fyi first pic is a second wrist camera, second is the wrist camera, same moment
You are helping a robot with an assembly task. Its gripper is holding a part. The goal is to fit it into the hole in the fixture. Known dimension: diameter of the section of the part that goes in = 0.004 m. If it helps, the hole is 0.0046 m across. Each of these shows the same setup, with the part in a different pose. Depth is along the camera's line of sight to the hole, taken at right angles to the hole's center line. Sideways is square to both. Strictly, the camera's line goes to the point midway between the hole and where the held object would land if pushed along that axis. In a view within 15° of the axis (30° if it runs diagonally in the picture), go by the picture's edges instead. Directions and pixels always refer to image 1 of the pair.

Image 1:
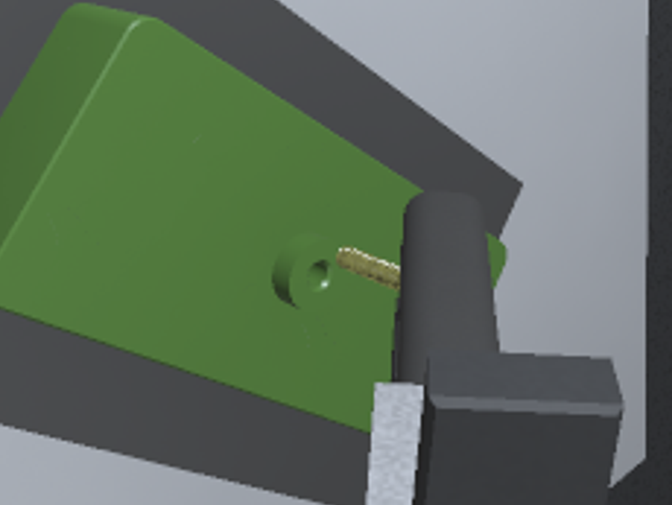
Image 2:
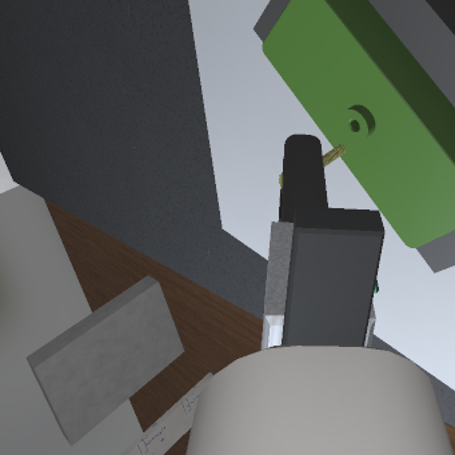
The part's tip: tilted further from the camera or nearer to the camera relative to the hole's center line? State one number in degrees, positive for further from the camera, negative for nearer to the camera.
0
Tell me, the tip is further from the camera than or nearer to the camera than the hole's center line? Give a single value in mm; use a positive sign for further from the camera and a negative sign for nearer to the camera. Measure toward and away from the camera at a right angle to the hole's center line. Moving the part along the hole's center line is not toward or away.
-4.3
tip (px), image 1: (344, 256)
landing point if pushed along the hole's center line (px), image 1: (314, 244)

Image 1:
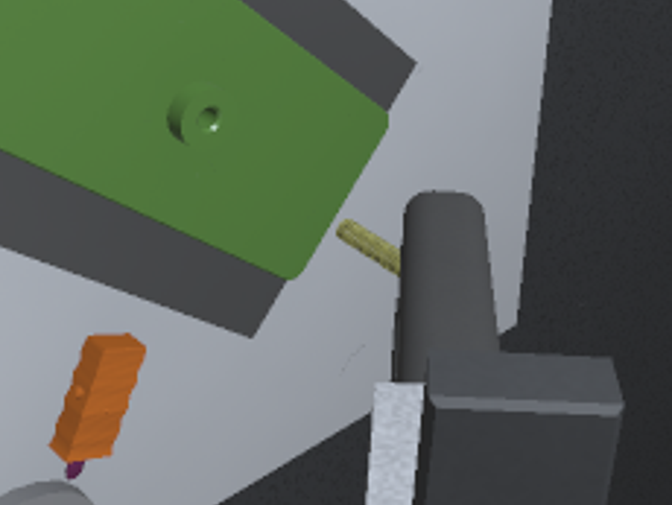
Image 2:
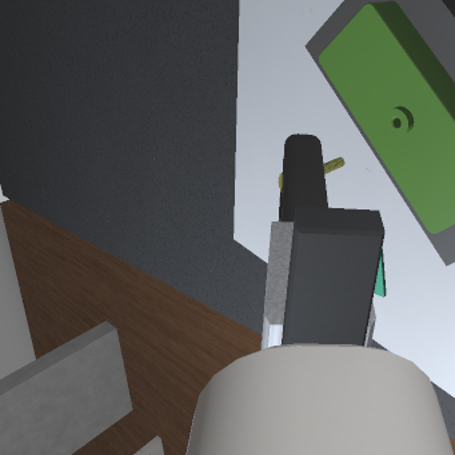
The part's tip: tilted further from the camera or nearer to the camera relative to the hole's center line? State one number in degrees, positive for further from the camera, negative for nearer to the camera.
-1
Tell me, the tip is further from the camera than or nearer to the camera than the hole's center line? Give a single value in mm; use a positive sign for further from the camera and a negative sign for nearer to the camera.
-6.4
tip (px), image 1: (344, 228)
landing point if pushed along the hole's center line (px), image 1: (174, 129)

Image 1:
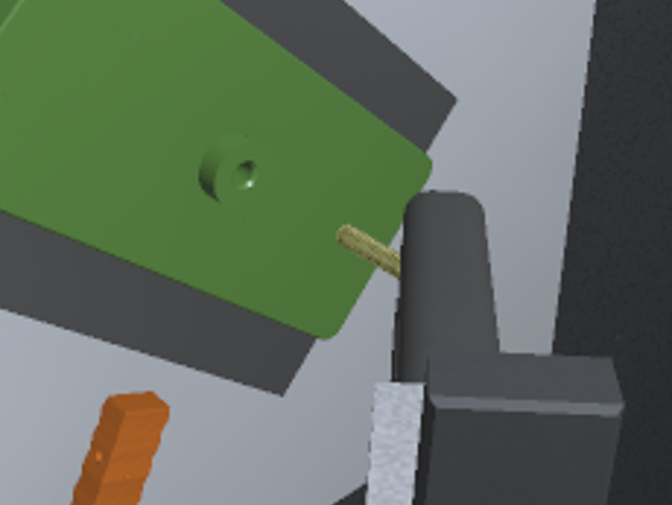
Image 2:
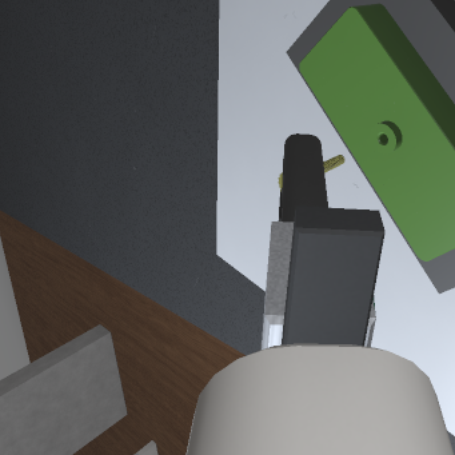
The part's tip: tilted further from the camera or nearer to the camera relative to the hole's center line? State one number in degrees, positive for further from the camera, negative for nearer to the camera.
0
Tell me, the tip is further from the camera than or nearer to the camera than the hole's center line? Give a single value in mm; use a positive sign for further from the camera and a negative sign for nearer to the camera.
0.0
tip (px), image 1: (344, 233)
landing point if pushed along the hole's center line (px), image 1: (245, 175)

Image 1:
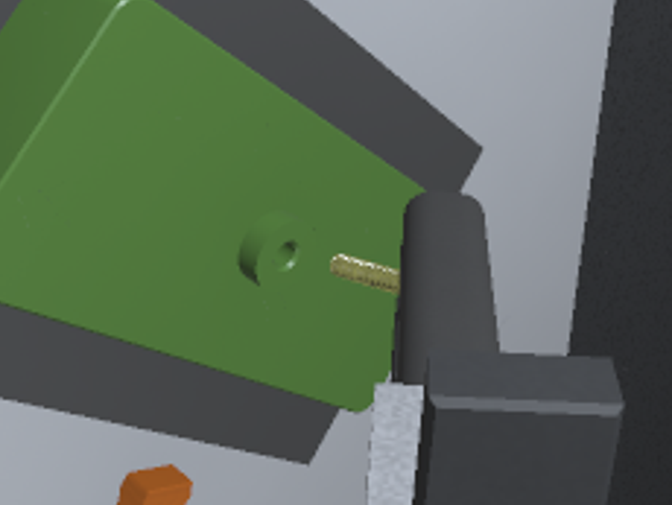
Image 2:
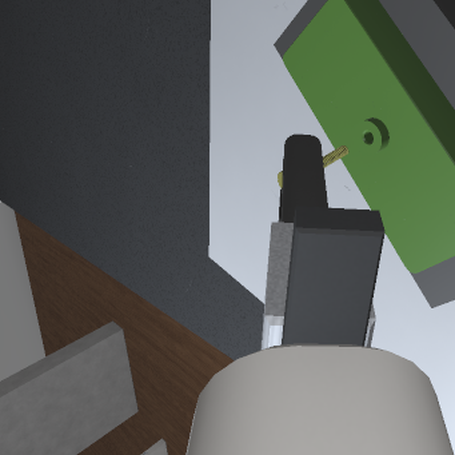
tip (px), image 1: (337, 264)
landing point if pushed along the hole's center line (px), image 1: (295, 239)

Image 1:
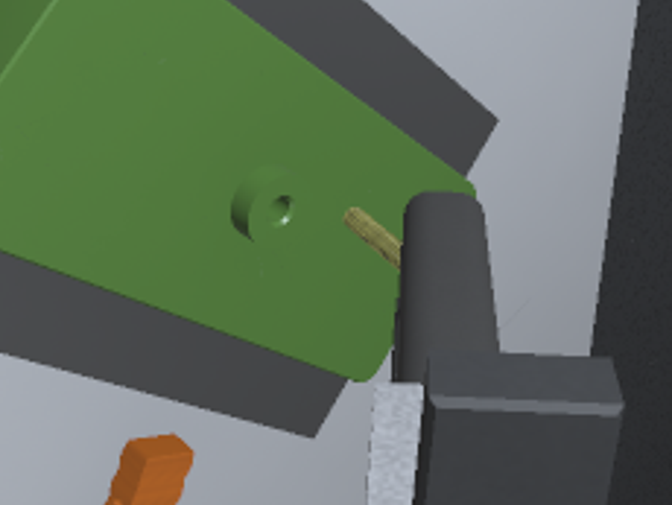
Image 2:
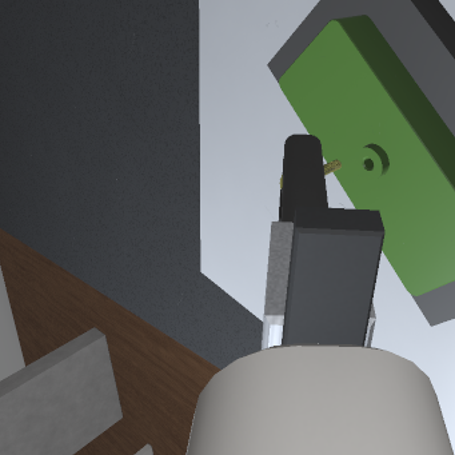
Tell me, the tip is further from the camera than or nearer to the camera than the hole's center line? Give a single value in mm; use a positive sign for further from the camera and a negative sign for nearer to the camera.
+6.0
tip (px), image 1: (351, 215)
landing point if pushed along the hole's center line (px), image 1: (318, 196)

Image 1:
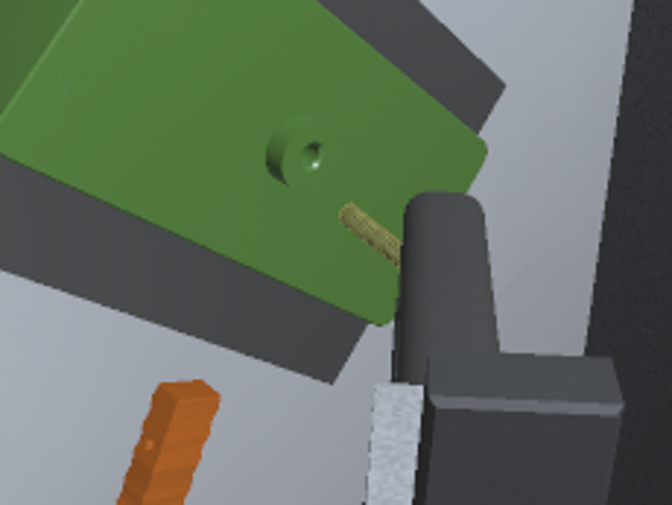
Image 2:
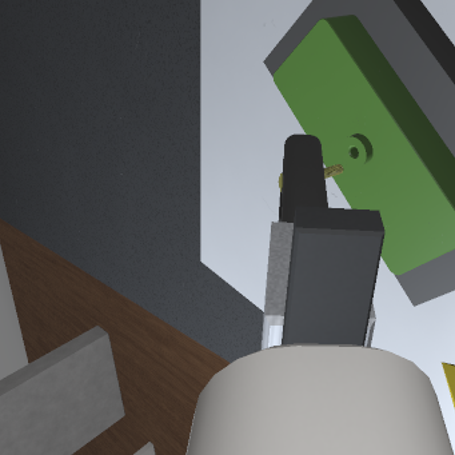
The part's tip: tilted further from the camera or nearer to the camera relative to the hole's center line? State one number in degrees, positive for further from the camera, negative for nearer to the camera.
-5
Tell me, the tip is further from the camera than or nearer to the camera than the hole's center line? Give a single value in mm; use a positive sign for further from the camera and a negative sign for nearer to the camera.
-4.7
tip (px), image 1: (346, 212)
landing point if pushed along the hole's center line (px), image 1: (280, 174)
